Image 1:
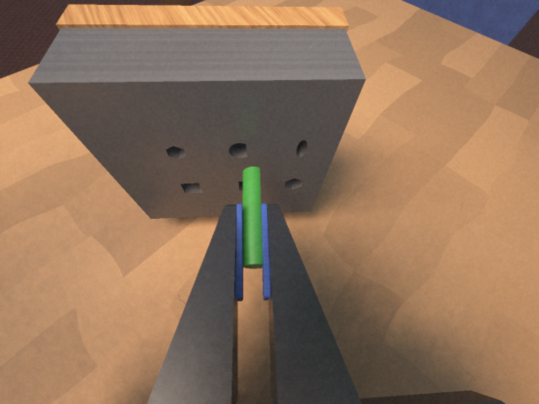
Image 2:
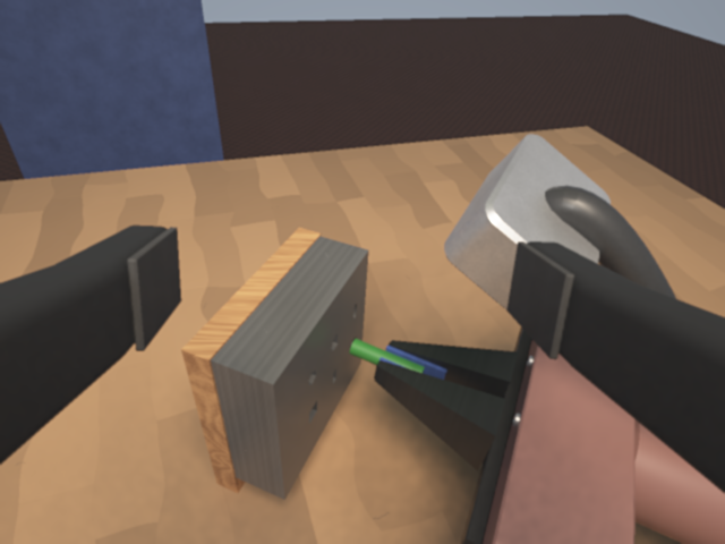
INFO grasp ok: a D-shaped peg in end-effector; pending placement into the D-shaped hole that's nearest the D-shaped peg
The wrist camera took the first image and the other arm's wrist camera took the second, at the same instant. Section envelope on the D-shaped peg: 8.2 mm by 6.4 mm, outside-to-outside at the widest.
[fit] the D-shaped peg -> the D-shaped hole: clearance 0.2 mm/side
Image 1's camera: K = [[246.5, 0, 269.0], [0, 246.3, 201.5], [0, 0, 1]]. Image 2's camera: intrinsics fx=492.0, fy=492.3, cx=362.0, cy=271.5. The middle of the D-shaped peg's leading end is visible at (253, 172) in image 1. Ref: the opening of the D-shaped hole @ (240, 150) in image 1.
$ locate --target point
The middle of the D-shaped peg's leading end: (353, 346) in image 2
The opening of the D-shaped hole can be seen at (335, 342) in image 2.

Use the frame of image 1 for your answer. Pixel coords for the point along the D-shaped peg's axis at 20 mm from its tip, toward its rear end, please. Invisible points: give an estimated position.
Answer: (254, 221)

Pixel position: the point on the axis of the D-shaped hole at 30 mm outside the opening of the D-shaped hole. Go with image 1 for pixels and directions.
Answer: (241, 222)

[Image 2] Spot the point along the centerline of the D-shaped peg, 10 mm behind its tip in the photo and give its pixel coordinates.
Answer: (372, 354)

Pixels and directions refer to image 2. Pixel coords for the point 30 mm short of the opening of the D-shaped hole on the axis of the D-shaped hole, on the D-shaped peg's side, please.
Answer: (394, 362)

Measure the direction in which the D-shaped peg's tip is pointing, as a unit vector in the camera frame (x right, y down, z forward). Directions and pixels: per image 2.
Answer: [-0.91, -0.34, 0.25]

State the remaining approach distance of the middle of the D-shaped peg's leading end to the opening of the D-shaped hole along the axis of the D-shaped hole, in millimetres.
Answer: 7.4 mm

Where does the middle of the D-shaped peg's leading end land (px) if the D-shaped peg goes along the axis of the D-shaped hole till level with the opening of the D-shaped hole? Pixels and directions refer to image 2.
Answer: (339, 341)

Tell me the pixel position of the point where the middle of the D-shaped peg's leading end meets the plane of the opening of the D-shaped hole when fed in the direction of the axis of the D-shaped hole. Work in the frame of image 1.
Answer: (252, 157)

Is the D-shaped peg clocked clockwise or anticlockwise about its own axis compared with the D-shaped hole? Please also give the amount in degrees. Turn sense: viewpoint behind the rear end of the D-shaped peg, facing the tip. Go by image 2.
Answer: 1 degree clockwise

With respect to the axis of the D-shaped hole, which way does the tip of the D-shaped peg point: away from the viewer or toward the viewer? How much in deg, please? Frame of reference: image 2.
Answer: 2 degrees toward

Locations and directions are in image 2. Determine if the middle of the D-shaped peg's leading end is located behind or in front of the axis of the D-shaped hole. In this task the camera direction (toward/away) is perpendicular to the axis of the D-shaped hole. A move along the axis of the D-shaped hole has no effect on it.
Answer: behind
